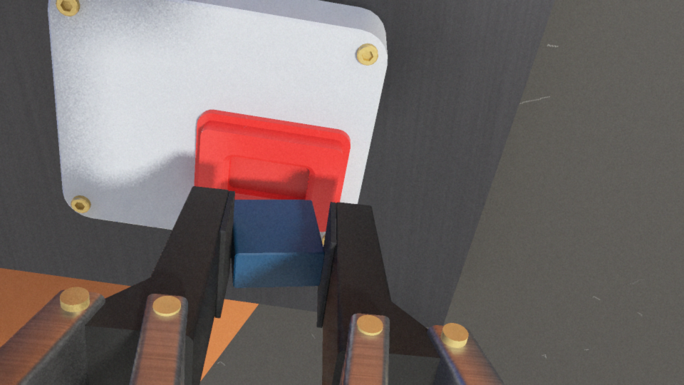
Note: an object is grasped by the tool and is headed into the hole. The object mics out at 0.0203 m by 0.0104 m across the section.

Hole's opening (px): [267, 183]
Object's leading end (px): [270, 215]
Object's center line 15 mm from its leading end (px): [276, 254]
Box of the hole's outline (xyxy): [226, 158, 310, 206]
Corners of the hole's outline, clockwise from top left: [229, 158], [310, 171], [304, 206], [226, 194]
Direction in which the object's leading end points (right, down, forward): [-0.18, -0.58, 0.80]
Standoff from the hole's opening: 13.3 mm
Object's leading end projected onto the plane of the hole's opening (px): [276, 186]

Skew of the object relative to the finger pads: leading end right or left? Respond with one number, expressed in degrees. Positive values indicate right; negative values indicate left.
-10

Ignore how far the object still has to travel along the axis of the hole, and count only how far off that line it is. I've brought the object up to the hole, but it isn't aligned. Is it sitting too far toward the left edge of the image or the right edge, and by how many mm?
The right edge, 2.5 mm

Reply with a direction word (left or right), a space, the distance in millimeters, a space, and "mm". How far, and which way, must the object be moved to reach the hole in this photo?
left 2.5 mm

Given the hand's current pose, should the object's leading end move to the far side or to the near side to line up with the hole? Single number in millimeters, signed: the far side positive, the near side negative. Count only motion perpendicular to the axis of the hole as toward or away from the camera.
-0.5

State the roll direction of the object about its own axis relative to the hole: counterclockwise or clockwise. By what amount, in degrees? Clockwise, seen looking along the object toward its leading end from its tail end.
Counterclockwise, 1 degree

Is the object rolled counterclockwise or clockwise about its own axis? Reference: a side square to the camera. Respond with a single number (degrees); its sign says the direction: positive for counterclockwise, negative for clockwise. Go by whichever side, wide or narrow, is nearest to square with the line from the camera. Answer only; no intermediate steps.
-11

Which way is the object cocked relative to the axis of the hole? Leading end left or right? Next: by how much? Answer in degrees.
Left, 12 degrees

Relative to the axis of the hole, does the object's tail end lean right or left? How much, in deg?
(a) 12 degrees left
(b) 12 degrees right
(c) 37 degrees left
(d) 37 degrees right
b
